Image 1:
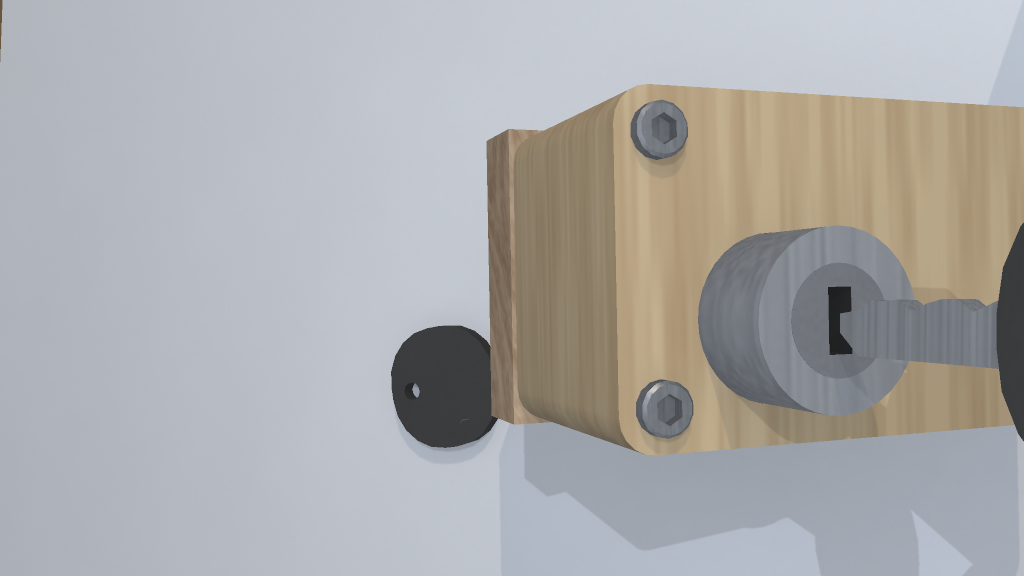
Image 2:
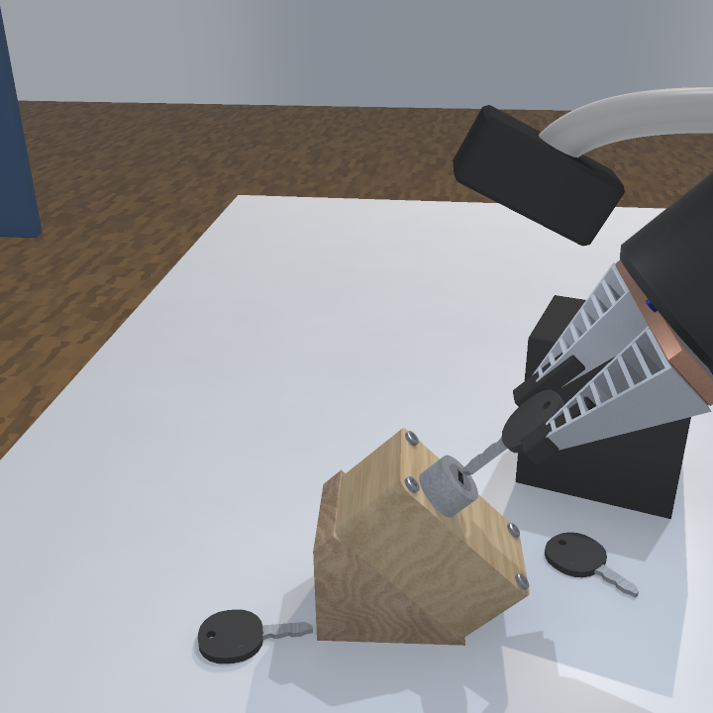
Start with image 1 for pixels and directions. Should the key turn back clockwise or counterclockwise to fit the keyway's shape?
counterclockwise
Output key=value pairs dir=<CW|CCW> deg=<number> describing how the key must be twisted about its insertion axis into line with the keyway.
dir=CCW deg=2
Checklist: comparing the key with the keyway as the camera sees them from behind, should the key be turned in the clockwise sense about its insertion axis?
No
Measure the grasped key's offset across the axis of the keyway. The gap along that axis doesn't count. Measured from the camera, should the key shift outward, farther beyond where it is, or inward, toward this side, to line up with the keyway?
Outward
